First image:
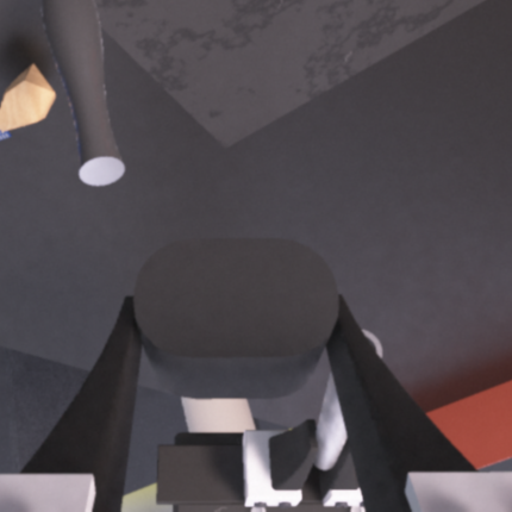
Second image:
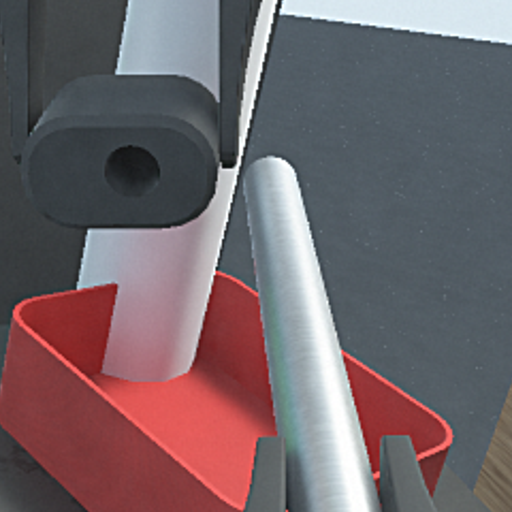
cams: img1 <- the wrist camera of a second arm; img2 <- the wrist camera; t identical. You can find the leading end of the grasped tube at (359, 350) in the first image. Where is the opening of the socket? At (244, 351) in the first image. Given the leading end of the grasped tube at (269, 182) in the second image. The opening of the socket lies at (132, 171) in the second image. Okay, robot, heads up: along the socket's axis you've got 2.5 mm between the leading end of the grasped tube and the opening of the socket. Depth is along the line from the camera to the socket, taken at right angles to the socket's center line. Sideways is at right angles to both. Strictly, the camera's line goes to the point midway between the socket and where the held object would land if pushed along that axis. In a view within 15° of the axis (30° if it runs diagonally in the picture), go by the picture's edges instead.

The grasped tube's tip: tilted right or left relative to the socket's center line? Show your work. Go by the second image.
Tip at (269, 182)
50 mm back along its center line: (303, 353)
If it were straight, that would be at (264, 354)
The difference has a component of 37.8 px right
At about 9.35 px/mm, that's 37.8 / 9.35 = 4.0 mm
Its rear end leans asin(4.0 / 50) = 5° that way, so its tip points left
Final answer: left
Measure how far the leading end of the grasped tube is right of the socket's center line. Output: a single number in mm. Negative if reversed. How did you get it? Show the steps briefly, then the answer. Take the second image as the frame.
Tip at (269, 182), socket at (132, 171)
Gap along the axis ≈ 2.5 mm
Pushed straight in, it lands at (270, 175)
Its miss has a component of 136.3 px right
Scale that way ≈ 6.73 px/mm
Offset = 136.3 / 6.73 = 20.3 mm
Final answer: 20.3
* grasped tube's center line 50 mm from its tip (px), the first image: (336, 418)
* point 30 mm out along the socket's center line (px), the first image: (238, 397)
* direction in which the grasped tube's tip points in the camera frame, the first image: [-0.10, -0.54, -0.83]
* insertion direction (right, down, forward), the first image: [-0.01, -0.55, -0.84]
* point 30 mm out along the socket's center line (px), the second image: (102, 258)
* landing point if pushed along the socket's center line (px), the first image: (362, 345)
